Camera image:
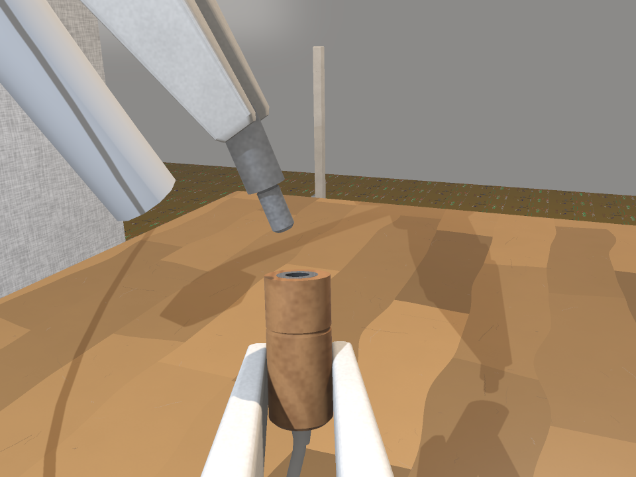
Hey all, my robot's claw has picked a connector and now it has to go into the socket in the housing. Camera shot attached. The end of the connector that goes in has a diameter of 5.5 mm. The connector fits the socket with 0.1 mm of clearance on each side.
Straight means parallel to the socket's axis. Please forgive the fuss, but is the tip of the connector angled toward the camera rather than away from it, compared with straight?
No

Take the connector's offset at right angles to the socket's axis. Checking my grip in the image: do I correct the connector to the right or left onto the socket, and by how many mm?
Right, 3 mm

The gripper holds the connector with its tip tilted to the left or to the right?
The tip is tilted to the right.

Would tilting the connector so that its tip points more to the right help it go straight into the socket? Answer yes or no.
no

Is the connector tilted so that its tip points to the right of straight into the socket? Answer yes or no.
yes
